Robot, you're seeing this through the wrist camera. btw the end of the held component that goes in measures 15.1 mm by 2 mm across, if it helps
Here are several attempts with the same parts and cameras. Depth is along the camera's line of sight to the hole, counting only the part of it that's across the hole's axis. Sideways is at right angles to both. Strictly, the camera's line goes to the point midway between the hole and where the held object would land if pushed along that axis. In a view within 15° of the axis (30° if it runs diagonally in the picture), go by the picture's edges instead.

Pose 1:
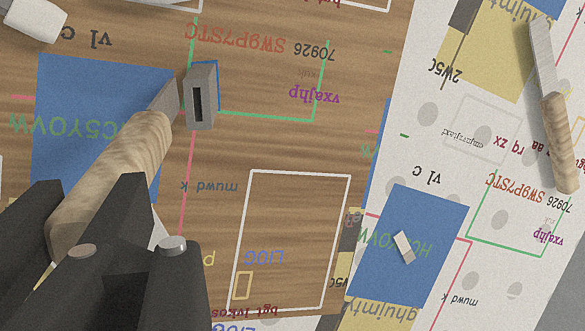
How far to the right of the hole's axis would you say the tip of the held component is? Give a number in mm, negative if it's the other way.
-11
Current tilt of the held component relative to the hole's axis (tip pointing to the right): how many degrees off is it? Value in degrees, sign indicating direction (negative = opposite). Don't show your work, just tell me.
0
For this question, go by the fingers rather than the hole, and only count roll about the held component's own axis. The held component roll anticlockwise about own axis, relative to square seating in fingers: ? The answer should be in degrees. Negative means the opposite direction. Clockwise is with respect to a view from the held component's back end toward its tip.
0
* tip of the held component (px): x=176, y=91
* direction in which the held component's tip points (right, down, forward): [-0.04, -0.36, 0.93]

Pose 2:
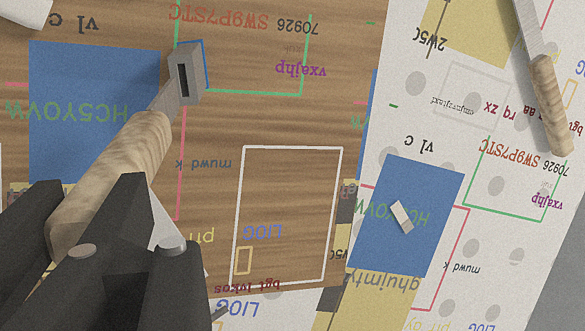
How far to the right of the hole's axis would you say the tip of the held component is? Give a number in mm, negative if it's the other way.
0
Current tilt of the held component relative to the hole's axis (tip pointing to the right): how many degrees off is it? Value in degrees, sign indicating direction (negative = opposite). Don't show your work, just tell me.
0
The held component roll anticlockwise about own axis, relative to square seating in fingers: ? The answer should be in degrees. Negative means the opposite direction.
0
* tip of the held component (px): x=176, y=91
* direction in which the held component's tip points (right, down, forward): [-0.05, -0.36, 0.93]

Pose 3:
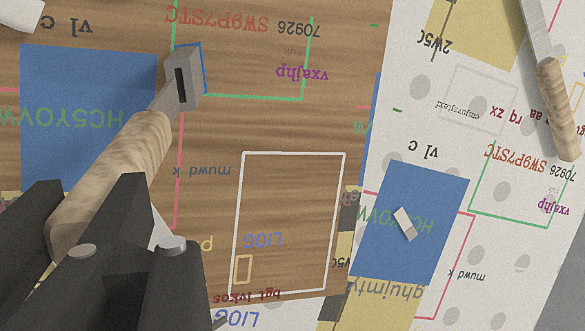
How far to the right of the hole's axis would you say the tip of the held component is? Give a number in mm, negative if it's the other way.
0
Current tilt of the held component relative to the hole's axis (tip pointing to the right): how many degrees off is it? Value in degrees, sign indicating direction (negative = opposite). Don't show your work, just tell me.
0
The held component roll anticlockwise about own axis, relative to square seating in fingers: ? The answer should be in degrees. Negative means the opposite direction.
0
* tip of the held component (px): x=176, y=91
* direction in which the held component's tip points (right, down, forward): [-0.04, -0.36, 0.93]

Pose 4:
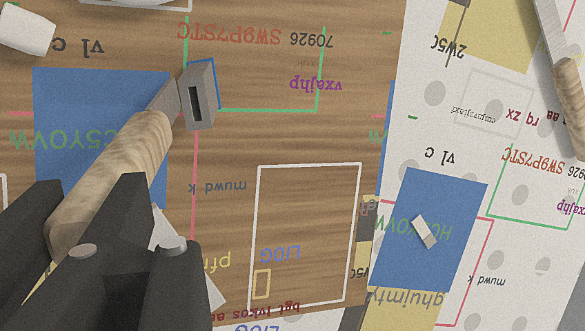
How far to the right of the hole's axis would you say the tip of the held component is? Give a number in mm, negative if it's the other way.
-10
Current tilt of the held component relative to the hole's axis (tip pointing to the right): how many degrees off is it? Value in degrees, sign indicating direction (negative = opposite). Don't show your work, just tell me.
0
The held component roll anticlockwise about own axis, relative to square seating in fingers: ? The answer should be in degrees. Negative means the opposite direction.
4
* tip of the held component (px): x=176, y=91
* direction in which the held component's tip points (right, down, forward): [-0.04, -0.36, 0.93]

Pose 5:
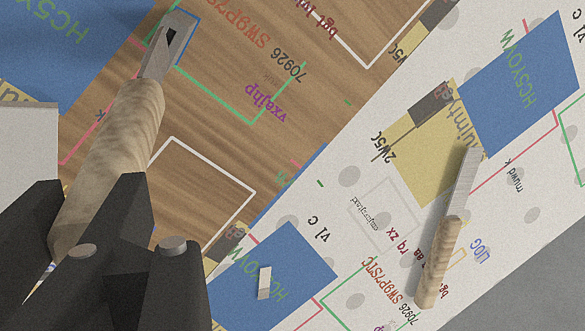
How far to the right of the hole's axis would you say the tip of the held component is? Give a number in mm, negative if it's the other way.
2
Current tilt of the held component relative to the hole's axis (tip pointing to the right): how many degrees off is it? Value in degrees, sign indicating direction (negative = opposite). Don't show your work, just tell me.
0
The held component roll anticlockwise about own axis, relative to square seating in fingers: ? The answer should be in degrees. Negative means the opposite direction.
0
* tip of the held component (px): x=165, y=40
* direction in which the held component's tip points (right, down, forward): [-0.06, -0.52, 0.85]
